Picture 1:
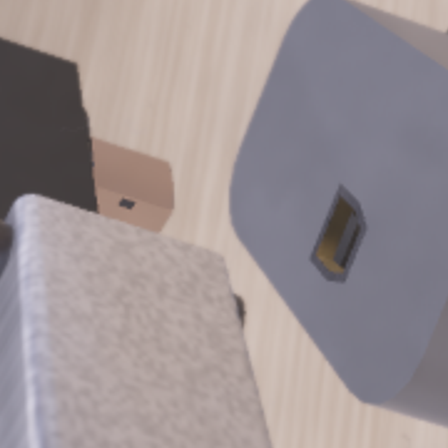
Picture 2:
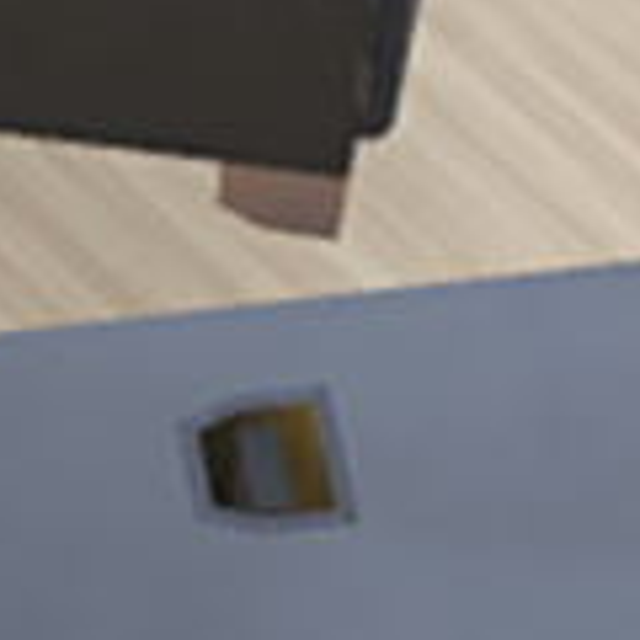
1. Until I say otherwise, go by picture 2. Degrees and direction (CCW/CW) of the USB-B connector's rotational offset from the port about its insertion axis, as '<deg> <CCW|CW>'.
20 CW
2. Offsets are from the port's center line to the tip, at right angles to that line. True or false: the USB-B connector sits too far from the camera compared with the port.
True
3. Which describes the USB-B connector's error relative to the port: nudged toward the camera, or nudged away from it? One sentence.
It's nudged away from the camera.
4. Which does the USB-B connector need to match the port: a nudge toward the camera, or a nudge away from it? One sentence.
It needs a nudge toward the camera.
